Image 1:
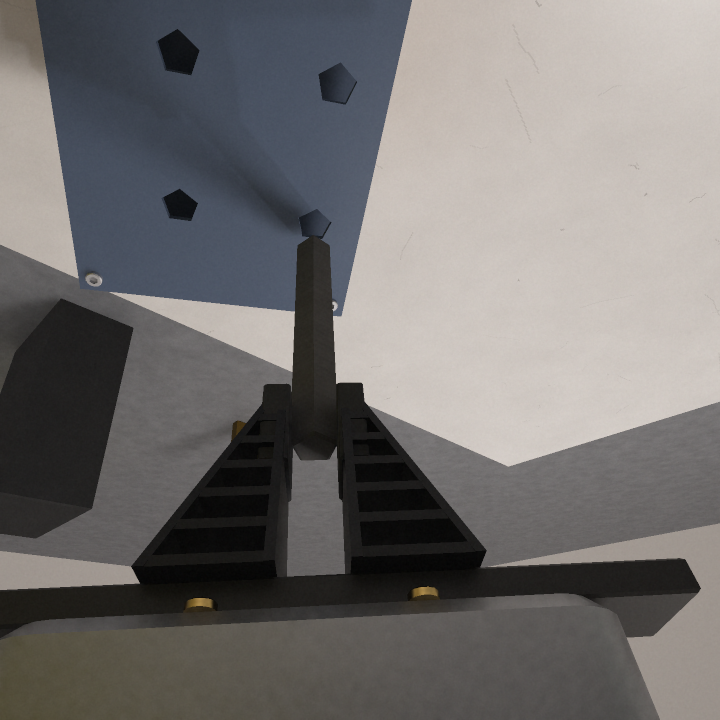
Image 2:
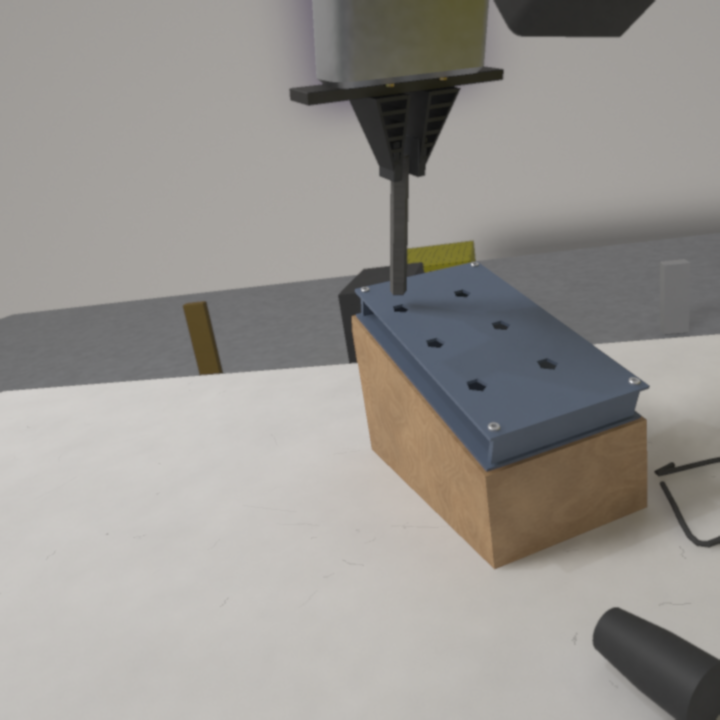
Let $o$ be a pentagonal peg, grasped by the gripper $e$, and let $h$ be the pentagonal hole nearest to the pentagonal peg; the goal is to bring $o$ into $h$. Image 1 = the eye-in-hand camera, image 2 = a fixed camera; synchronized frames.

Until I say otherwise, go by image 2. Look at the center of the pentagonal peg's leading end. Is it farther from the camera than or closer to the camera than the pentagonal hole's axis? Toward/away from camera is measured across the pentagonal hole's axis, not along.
Farther

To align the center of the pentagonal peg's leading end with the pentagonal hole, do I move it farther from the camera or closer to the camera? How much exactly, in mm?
Closer, 3.7 mm

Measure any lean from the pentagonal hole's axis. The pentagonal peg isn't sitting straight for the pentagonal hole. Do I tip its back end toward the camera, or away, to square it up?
Toward

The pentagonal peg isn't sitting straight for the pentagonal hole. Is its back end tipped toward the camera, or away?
Away

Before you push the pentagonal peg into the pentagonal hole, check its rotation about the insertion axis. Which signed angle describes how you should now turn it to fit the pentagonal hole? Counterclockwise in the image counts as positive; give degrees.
-10°

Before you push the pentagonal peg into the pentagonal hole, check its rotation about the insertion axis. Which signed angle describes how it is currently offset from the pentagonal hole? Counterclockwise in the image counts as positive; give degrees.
+10°

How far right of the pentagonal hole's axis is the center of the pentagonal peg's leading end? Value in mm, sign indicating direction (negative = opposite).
-1.9
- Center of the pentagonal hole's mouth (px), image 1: (314, 225)
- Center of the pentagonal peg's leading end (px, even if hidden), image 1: (313, 248)
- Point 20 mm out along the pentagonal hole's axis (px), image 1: (316, 253)
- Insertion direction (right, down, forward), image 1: [-0.10, -0.66, 0.75]
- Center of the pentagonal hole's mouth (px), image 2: (401, 308)
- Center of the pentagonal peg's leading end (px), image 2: (398, 292)
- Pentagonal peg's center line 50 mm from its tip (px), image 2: (399, 217)
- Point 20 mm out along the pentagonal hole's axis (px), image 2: (401, 280)
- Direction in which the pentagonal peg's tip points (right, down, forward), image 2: [0.02, 0.85, 0.53]
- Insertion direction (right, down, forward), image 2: [0.03, 0.82, 0.56]
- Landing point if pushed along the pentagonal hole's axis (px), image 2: (398, 305)
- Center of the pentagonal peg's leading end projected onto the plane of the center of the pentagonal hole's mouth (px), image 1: (312, 235)

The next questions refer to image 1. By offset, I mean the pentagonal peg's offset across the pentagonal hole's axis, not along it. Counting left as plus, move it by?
-0.8 mm
